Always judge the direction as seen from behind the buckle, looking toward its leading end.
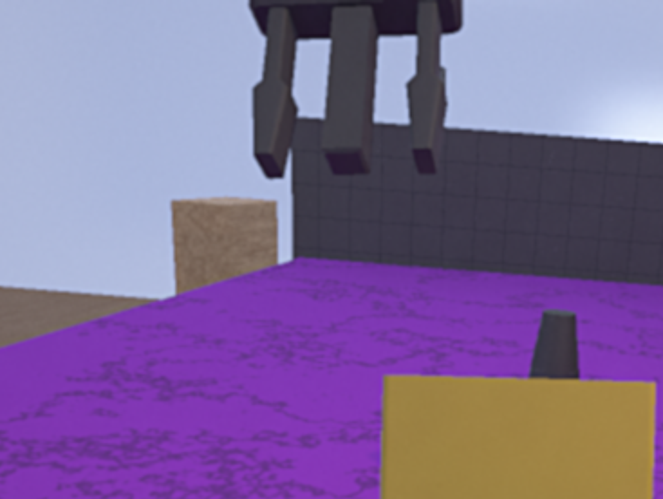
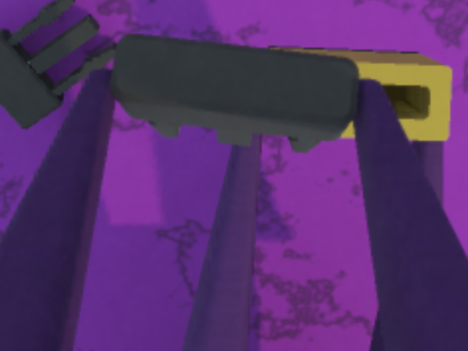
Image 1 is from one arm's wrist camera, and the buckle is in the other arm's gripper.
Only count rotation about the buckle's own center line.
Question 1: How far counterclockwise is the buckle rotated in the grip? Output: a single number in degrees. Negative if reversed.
-5

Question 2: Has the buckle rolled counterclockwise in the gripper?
no
